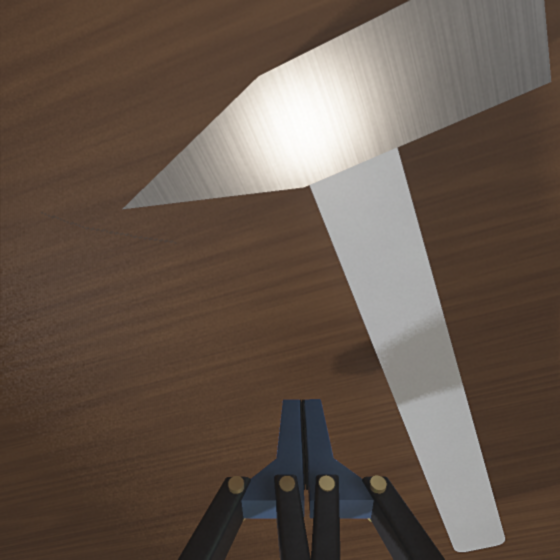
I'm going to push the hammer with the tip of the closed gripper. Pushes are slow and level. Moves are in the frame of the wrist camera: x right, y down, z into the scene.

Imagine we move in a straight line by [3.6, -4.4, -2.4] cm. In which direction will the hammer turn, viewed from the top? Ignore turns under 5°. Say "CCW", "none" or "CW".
CCW

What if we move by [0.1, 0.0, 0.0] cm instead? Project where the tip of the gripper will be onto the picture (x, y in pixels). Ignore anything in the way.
[304, 407]
